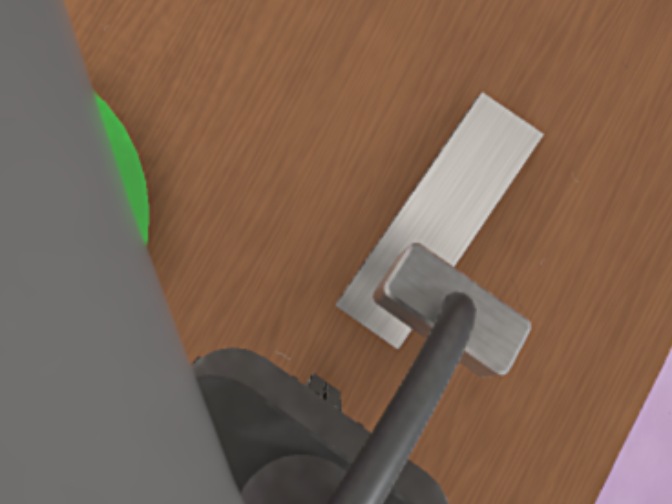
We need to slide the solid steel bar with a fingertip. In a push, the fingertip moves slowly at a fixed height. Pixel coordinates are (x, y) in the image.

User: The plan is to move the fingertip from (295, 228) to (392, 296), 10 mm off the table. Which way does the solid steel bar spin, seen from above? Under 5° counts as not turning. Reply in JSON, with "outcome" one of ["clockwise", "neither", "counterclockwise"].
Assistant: {"outcome": "counterclockwise"}
